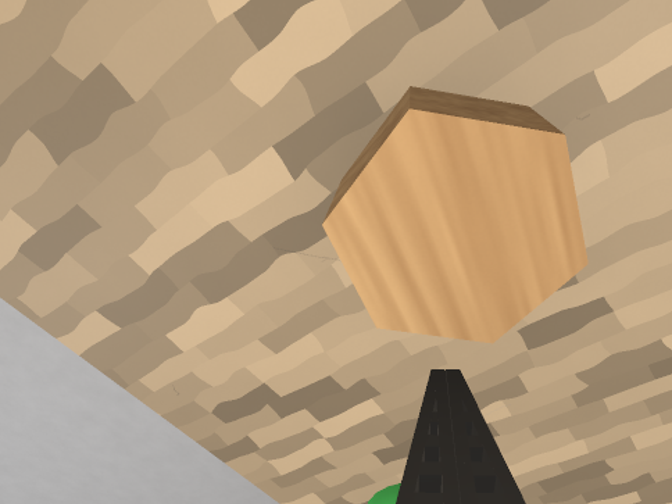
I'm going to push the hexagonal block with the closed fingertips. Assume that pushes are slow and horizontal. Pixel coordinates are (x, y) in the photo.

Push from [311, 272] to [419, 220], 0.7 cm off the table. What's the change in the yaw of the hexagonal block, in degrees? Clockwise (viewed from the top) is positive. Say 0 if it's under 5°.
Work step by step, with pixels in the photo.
In the photo, it goes mostly right.
The center of mass is at [452, 217]. Projected to the push's height, it's at [449, 204].
The push's line passes through the center of mass.
Pushing right, through the center of mass, slides it with almost no turn.
Answer: 0
